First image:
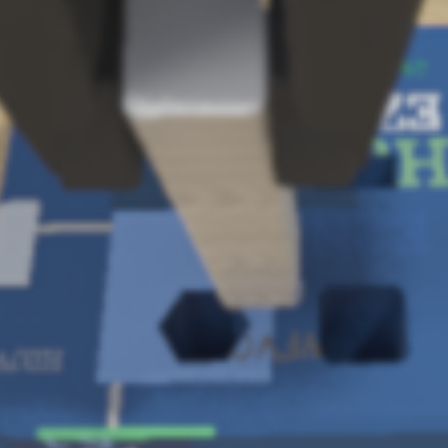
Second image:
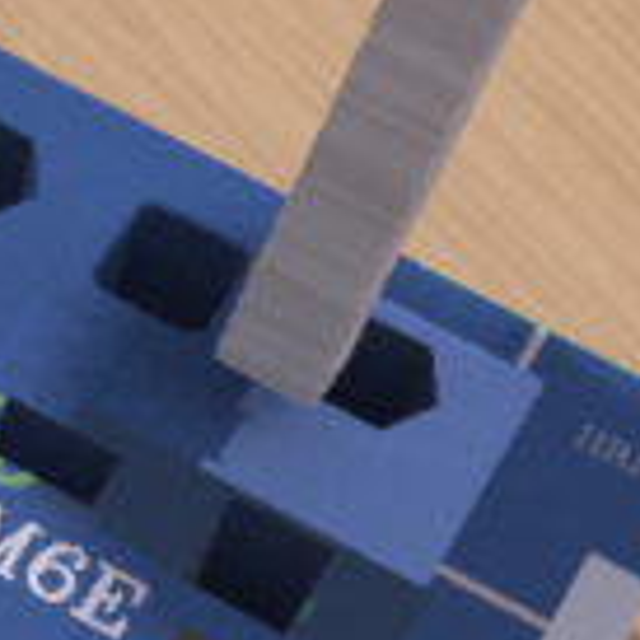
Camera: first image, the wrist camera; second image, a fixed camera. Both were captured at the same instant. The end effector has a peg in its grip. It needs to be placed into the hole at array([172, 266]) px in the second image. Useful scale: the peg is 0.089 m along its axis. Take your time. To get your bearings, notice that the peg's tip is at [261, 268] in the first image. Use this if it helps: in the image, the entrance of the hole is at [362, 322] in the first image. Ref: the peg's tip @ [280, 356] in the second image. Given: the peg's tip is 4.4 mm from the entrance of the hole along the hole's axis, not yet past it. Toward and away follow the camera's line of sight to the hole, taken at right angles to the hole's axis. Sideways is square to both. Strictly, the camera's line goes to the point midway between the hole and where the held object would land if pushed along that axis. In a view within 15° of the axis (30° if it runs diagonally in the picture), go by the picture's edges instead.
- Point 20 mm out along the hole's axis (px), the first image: [364, 248]
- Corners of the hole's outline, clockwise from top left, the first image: [318, 285], [403, 283], [408, 362], [319, 363]
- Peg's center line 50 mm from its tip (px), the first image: [233, 177]
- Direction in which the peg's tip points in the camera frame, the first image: [0.02, 0.33, 0.95]
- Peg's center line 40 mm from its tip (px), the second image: [438, 32]
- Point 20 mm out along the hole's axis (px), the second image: [211, 150]
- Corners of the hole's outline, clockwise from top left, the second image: [146, 196], [255, 253], [199, 338], [89, 280]
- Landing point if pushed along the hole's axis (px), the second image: [271, 380]
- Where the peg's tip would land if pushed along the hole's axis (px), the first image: [262, 283]
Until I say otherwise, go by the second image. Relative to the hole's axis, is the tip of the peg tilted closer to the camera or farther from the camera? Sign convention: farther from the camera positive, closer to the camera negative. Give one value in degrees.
-20
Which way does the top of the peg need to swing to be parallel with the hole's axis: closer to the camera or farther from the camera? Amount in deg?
Closer, 20°
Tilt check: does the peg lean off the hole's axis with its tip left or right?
Left
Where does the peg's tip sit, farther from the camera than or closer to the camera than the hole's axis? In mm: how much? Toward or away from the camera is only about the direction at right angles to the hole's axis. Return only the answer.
Closer, 9.3 mm
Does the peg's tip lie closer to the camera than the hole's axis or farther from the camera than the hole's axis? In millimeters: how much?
Closer, 9.3 mm
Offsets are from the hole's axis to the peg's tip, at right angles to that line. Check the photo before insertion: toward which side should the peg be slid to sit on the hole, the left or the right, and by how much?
The left, 13.1 mm
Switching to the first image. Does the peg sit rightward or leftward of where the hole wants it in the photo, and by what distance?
Leftward, 14.5 mm
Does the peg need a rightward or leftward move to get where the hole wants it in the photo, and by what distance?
Rightward, 14.5 mm
